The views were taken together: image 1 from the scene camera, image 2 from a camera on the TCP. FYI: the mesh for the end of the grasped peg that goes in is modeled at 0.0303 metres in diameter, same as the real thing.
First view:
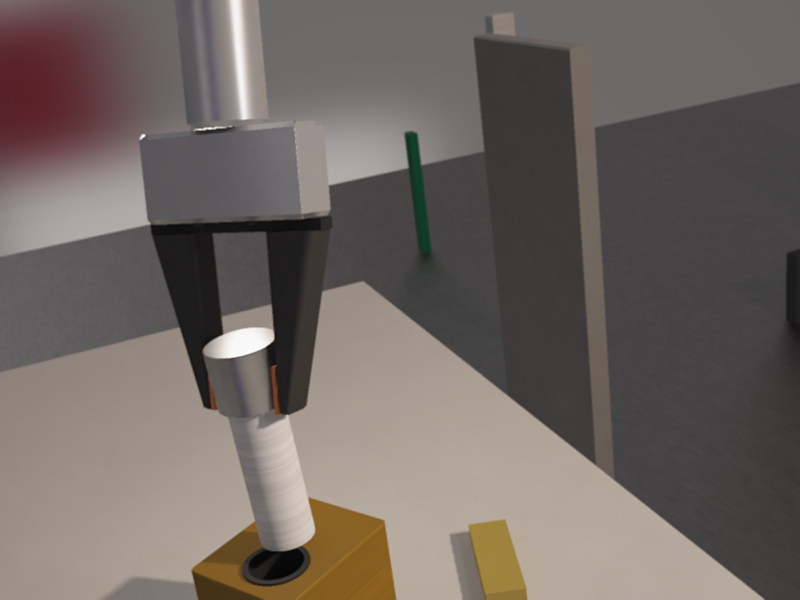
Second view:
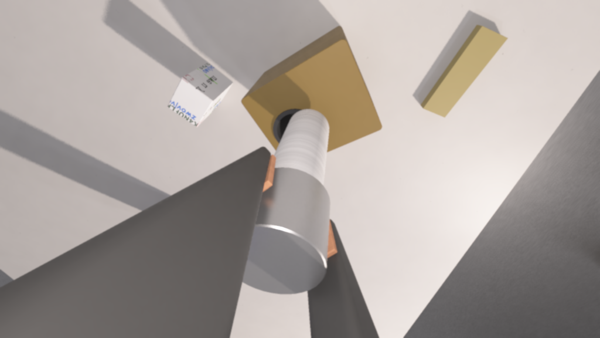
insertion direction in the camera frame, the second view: [0.10, -0.59, 0.80]
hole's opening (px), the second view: [295, 131]
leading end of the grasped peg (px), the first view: [287, 534]
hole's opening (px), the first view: [276, 562]
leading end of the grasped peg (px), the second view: [308, 128]
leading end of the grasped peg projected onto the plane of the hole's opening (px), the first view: [290, 549]
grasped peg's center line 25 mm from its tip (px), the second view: [304, 144]

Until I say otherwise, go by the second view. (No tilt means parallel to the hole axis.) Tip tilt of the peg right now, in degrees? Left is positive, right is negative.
-3°

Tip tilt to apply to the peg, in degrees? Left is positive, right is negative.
+3°
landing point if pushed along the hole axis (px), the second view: [309, 123]
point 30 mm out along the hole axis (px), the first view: [266, 515]

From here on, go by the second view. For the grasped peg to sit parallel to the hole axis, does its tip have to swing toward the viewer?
yes

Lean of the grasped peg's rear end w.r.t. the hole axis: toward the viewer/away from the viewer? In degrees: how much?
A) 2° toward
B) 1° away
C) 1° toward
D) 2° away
A
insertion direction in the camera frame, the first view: [0.12, 0.93, 0.35]

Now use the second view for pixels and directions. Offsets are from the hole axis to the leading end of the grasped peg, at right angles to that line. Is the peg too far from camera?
No

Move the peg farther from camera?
Yes
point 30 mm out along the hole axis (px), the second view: [290, 151]
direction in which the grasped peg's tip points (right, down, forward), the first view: [0.18, 0.93, 0.33]

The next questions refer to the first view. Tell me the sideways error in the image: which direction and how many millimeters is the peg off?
Right, 9.0 mm

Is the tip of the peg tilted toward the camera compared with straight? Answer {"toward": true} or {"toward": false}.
{"toward": true}

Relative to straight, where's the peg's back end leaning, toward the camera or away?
It's leaning away from the camera.
